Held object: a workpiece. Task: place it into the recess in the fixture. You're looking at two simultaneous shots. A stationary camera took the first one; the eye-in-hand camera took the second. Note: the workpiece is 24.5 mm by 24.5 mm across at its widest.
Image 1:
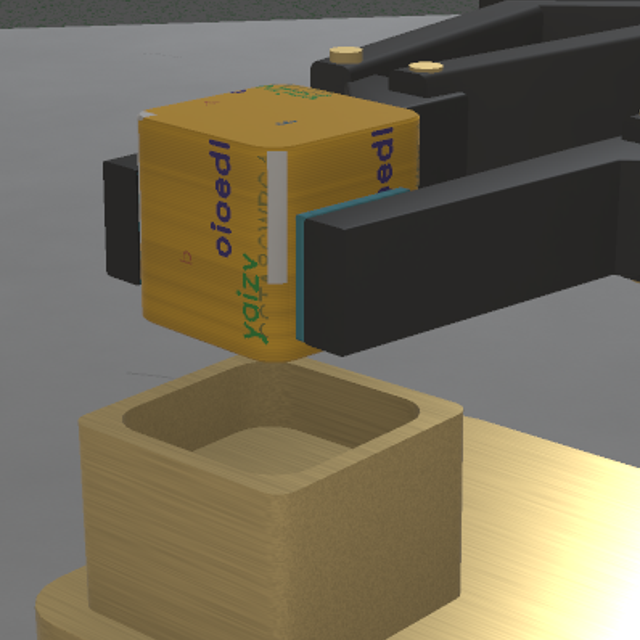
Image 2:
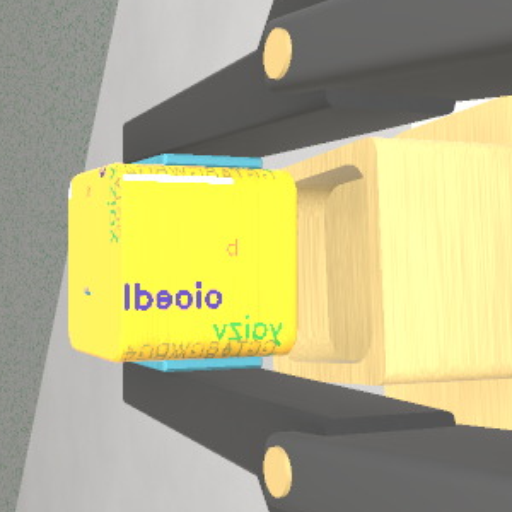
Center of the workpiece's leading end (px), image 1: x=278, y=317
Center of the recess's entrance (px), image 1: x=271, y=414
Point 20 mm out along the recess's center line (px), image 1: x=267, y=250
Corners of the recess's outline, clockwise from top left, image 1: x=102, y=419, x=264, y=355, x=438, y=408, x=278, y=483
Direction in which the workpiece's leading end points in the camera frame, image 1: [0.01, 0.94, 0.33]
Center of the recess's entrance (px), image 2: x=319, y=268
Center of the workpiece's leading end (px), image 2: x=256, y=262
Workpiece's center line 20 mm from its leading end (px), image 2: x=120, y=262
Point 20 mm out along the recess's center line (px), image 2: x=192, y=268
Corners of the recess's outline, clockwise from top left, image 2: x=274, y=188, x=365, y=157, x=374, y=364, x=281, y=361
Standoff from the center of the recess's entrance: 11.2 mm
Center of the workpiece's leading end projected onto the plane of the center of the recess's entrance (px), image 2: x=327, y=262
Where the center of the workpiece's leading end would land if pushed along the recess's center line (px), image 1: x=280, y=407
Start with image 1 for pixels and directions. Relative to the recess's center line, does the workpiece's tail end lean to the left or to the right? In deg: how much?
Right, 1 deg
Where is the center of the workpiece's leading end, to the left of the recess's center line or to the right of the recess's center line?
Right
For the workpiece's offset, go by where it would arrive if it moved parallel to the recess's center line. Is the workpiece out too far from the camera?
Yes
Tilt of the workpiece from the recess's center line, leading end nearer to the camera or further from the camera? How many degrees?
Nearer, 1 deg
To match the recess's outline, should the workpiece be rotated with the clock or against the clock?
against
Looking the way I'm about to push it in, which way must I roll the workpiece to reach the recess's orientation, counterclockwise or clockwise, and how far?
Counterclockwise, 4°.
